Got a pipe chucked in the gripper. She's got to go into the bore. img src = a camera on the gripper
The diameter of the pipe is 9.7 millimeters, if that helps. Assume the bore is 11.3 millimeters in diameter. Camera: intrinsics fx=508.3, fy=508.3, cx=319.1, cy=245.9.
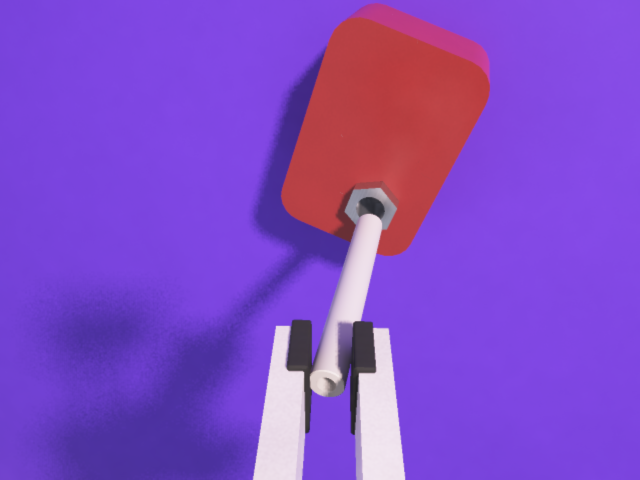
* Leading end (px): [369, 225]
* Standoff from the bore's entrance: 7.6 mm
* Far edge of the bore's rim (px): [366, 221]
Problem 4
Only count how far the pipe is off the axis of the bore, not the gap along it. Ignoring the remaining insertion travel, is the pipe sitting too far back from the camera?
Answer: Yes.
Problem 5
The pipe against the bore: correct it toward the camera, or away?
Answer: toward the camera
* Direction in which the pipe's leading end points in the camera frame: [0.22, -0.54, 0.82]
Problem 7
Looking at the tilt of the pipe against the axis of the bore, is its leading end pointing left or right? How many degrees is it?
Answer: 3° left
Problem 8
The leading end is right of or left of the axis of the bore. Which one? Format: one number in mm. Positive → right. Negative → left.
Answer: 1.8
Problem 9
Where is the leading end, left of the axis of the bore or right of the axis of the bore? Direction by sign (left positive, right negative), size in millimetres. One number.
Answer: -1.8
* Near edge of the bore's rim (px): [374, 197]
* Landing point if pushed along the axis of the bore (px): [373, 215]
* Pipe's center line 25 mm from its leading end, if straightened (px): [355, 261]
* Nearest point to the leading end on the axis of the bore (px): [366, 219]
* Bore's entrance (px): [370, 209]
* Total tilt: 3°
